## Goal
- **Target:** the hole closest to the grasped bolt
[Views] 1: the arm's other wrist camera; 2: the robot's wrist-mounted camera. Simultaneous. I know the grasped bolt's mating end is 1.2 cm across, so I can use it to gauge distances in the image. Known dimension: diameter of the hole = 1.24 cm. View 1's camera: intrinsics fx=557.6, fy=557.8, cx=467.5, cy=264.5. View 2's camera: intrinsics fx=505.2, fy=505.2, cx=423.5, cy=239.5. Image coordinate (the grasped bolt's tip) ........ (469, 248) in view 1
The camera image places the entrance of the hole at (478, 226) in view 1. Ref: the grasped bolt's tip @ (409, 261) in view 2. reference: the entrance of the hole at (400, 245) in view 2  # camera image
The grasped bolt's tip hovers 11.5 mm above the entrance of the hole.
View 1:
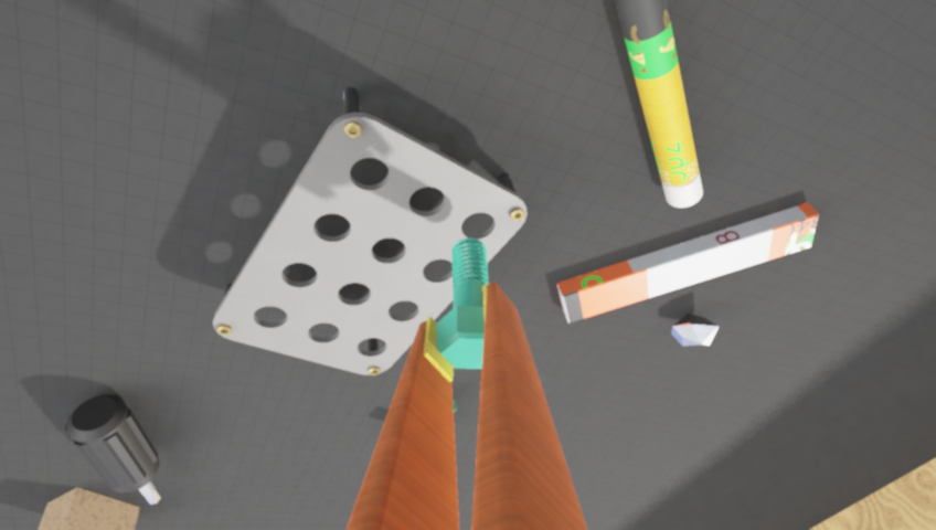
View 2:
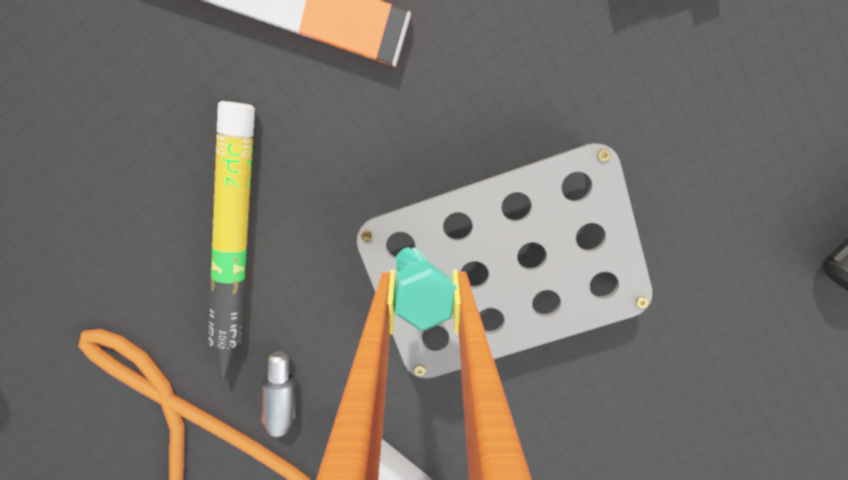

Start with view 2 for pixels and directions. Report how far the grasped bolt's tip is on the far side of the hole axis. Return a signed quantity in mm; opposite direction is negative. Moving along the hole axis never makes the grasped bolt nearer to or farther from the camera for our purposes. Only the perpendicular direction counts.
2.2
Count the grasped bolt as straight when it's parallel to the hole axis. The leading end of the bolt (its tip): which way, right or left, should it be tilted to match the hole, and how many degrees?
Right, 10°
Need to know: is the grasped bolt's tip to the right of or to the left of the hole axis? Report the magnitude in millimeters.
Right, 4.9 mm
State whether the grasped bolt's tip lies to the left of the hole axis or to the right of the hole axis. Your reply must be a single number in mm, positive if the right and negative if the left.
4.9
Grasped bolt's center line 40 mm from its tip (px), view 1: (473, 348)
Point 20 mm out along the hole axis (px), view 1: (489, 264)
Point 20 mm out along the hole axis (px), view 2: (397, 260)
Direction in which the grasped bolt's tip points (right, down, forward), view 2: [-0.15, -0.26, 0.95]
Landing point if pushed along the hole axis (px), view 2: (411, 253)
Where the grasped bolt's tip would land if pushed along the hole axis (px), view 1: (463, 227)
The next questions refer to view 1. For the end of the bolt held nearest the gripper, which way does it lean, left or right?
left
